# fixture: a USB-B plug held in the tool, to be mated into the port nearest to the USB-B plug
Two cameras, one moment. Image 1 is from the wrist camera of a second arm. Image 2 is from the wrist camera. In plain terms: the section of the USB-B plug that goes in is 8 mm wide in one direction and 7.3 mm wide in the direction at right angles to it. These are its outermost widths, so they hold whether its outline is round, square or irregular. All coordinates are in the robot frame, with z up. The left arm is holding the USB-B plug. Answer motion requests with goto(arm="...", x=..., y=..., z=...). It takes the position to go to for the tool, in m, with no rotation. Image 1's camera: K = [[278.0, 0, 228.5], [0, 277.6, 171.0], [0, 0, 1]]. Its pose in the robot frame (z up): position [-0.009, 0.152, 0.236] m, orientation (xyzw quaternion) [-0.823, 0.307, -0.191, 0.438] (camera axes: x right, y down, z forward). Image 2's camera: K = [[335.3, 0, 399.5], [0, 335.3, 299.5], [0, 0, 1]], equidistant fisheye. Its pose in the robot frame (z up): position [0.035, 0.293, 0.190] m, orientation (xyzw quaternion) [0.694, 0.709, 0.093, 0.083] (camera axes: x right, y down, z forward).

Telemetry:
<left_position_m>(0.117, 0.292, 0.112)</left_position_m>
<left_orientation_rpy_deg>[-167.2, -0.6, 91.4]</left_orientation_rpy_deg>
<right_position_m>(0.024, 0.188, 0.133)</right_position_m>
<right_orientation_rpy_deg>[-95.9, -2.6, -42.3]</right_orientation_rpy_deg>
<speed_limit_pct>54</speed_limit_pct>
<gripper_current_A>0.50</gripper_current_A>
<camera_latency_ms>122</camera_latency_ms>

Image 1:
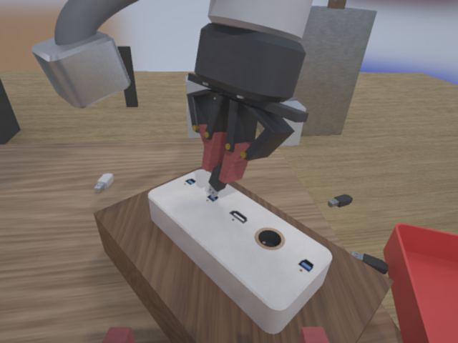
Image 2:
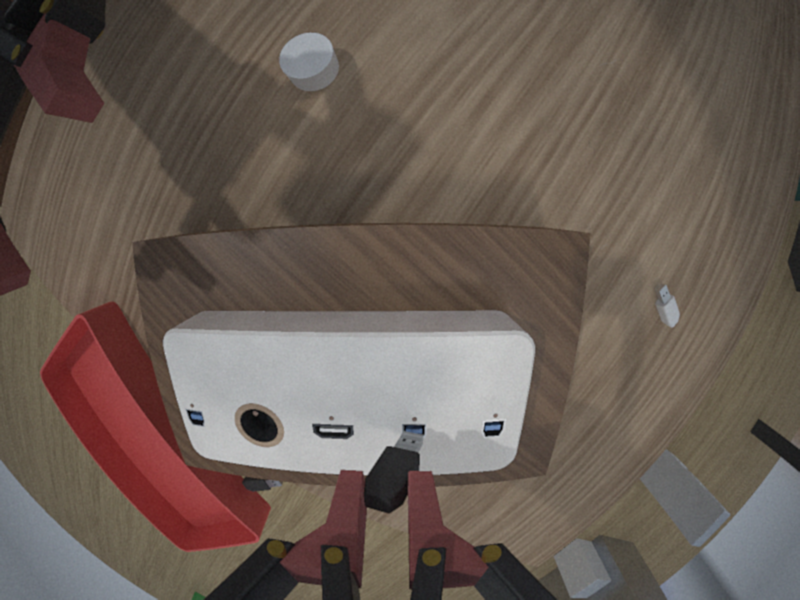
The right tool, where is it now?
(0.024, 0.188, 0.133)

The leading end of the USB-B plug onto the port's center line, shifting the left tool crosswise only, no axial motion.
goto(arm="left", x=0.117, y=0.293, z=0.112)

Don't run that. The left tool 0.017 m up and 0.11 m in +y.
goto(arm="left", x=0.117, y=0.402, z=0.129)

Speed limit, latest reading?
54%
